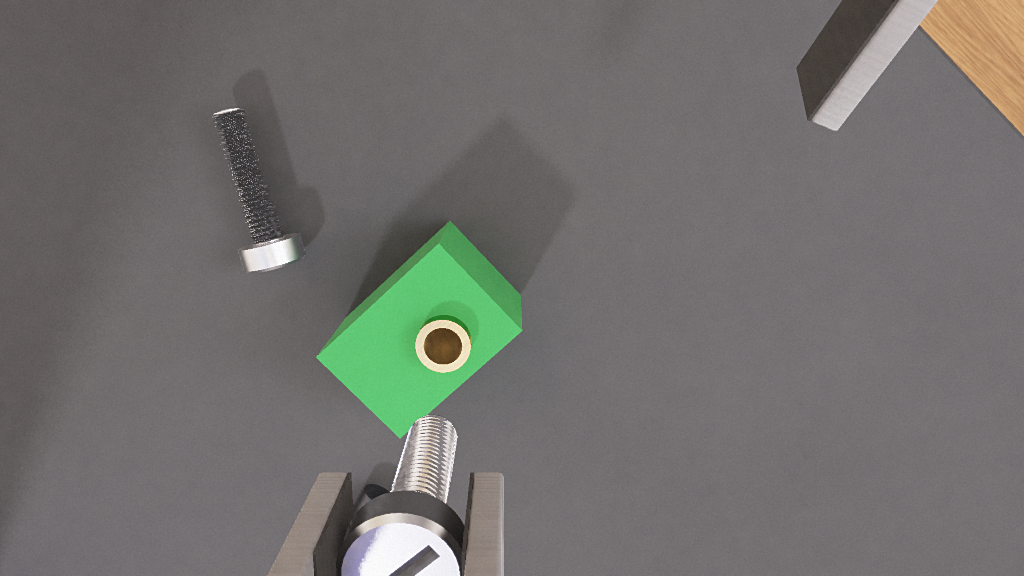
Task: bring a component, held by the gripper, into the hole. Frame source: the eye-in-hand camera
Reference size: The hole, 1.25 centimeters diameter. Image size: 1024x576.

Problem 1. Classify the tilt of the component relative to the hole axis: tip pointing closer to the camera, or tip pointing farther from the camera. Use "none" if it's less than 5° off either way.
none
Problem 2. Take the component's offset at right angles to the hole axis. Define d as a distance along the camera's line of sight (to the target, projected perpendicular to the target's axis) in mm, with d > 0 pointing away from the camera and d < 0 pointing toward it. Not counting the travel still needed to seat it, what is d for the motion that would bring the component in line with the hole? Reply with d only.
-1.2
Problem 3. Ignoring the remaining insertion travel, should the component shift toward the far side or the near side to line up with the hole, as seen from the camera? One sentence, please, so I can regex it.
It should shift toward the near side.
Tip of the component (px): (433, 436)
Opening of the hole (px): (442, 346)
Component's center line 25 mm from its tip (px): (421, 485)
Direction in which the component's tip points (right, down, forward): [0.00, -0.24, 0.97]
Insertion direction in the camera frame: [0.00, -0.24, 0.97]
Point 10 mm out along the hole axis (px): (440, 356)
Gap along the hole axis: 64.0 mm
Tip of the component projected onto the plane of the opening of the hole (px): (452, 352)
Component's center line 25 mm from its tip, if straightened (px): (421, 485)
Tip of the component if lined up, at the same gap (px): (420, 428)
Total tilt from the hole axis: 0°
